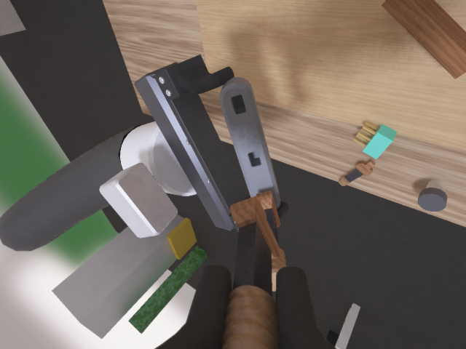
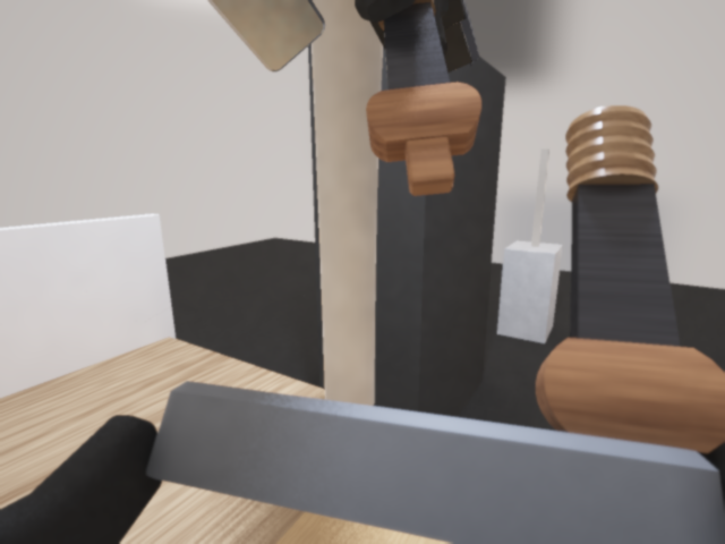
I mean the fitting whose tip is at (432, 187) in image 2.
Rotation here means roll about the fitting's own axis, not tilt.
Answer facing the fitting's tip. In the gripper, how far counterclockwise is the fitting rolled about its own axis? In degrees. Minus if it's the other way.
-22
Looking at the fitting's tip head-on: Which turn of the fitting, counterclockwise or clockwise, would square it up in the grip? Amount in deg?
22° counterclockwise
